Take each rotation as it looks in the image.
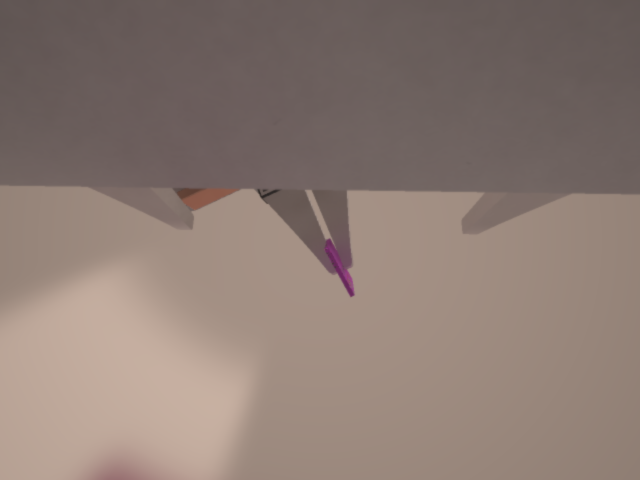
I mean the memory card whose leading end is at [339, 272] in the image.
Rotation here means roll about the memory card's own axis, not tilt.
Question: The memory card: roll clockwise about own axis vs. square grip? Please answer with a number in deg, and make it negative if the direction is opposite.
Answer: -4
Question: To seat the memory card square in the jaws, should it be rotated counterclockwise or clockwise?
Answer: clockwise
